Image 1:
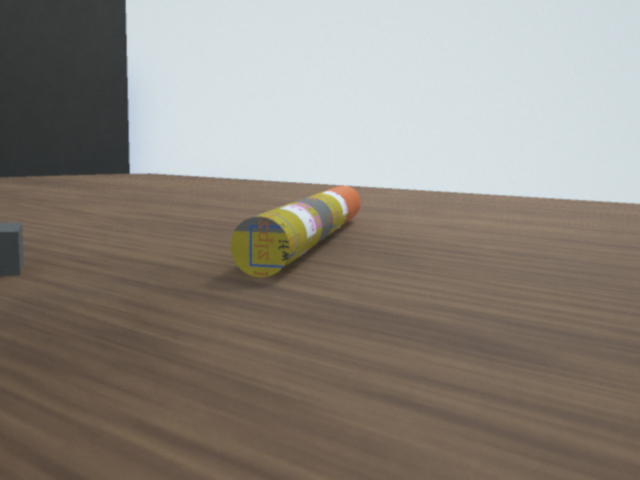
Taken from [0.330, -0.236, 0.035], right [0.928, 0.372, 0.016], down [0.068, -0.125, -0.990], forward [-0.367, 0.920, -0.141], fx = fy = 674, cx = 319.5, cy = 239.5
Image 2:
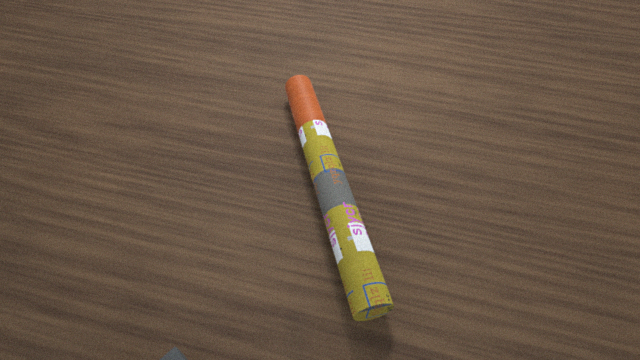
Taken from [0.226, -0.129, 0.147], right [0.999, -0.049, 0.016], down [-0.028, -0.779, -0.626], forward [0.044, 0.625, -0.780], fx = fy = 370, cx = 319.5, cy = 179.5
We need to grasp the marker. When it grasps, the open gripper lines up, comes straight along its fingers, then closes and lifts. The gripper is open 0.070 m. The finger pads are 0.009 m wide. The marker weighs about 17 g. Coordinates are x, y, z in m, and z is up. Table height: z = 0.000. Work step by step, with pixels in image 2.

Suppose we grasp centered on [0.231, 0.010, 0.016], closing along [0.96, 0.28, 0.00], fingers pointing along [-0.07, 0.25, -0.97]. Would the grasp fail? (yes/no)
Open fingertips: [243, 144] and [373, 115]
Their height above the table: 0.016 m
Way in: clear.
The fingers overlap it by 0.001 m from their tips.
They meet a corner or a slope.
That's too steep for friction to hold.
Answer: yes
